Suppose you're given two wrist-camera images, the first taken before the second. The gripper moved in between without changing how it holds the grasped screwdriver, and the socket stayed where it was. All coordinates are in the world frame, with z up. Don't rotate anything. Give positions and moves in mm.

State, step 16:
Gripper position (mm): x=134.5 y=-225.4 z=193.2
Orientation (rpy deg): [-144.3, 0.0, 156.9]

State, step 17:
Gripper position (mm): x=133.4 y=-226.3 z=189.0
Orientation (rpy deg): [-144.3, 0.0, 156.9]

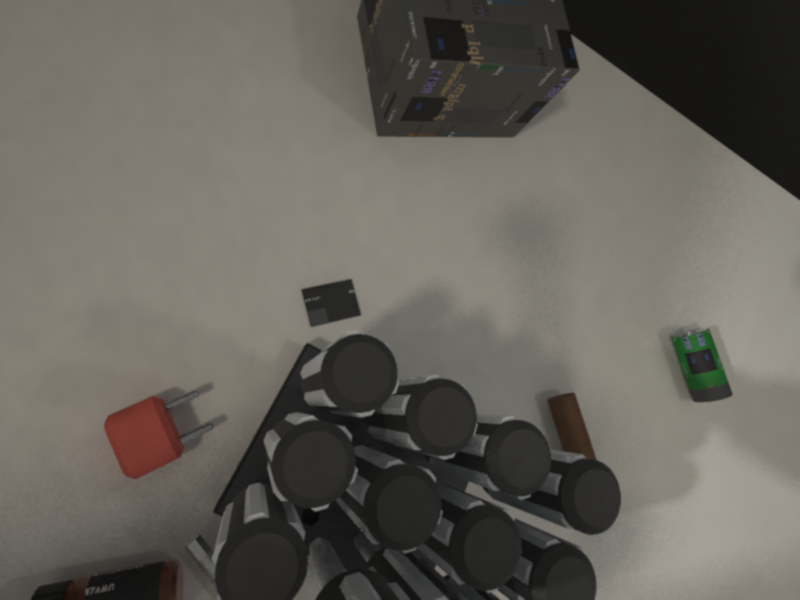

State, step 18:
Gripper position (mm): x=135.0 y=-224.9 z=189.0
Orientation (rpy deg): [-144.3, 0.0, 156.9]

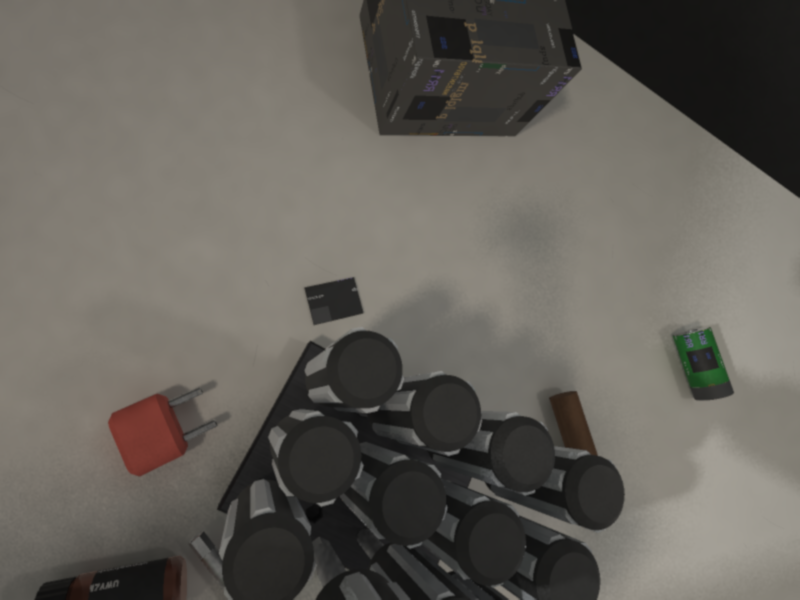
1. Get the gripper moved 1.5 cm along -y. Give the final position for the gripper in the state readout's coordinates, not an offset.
x=135.0 y=-239.9 z=189.0
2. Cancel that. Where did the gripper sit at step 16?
x=134.5 y=-225.4 z=193.2
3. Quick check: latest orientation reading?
[-144.3, 0.0, 156.9]
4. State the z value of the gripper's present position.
189.0 mm
